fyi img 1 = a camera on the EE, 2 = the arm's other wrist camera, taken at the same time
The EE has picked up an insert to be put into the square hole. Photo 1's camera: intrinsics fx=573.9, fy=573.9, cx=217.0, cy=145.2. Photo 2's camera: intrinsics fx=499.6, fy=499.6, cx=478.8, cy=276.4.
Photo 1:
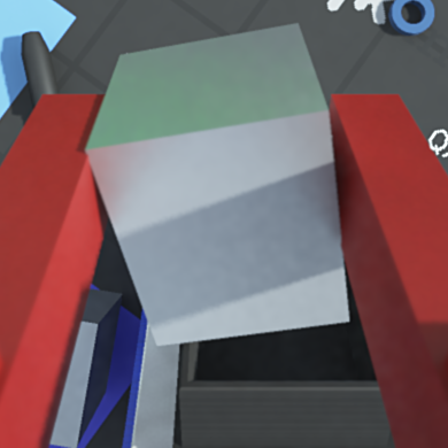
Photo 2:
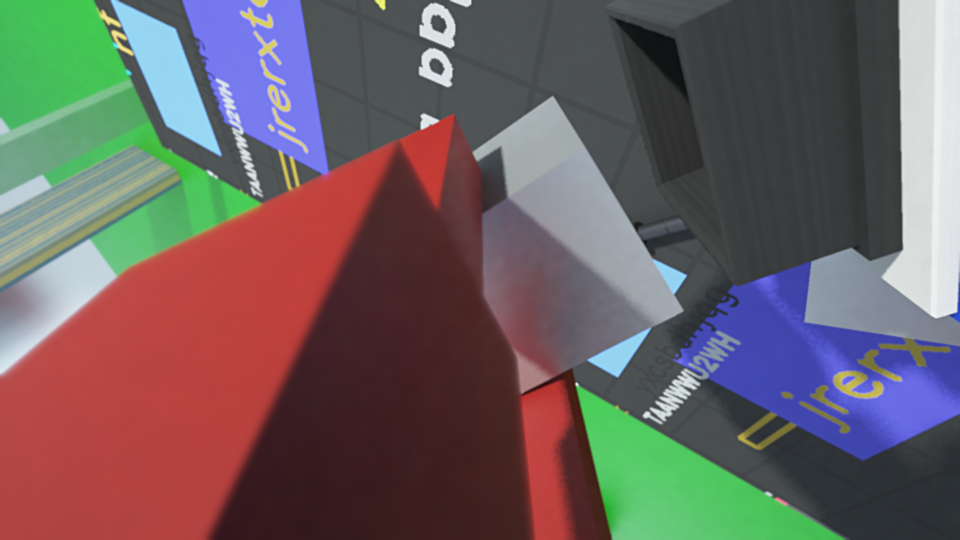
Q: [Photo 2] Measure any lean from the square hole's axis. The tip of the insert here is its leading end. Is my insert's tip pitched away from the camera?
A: No.
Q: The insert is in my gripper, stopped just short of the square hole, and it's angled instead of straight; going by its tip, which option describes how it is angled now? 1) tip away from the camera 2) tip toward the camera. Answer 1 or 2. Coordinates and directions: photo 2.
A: 2
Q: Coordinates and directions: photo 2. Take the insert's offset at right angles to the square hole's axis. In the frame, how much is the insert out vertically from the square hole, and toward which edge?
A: 6.7 mm, toward the bottom edge
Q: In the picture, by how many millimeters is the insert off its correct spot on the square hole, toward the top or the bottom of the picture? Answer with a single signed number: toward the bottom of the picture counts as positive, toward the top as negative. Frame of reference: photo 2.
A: +6.7 mm
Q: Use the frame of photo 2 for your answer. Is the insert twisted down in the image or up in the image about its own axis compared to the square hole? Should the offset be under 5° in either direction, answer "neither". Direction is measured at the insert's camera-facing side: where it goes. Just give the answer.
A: neither
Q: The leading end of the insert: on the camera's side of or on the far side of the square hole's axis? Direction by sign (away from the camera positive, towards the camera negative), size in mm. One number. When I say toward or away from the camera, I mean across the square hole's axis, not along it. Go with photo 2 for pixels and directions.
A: 3.2
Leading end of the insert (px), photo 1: (247, 265)
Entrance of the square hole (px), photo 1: (279, 304)
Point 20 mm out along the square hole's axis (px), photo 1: (285, 234)
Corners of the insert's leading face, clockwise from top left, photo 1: (170, 223), (319, 201), (349, 321), (156, 346)
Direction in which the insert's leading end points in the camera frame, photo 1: [0.19, 0.84, 0.52]
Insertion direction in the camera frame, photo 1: [0.00, 0.85, 0.52]
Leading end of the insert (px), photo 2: (613, 194)
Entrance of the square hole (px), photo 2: (663, 134)
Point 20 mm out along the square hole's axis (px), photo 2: (557, 179)
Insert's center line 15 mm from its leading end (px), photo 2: (545, 236)
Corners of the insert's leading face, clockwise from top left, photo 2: (552, 95), (585, 147), (683, 311), (630, 224)
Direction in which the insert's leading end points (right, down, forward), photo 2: [0.82, -0.50, -0.30]
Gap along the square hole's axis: 11.4 mm
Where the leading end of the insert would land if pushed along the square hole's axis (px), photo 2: (673, 170)
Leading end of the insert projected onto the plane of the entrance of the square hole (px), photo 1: (245, 304)
